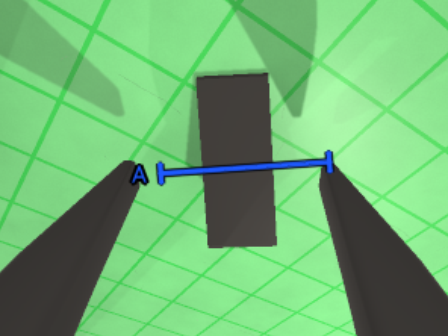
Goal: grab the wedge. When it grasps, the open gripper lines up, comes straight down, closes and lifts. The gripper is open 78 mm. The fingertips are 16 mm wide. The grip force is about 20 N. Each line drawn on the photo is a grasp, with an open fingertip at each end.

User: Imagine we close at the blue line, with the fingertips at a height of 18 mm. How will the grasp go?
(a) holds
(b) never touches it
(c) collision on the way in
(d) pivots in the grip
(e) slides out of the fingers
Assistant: a
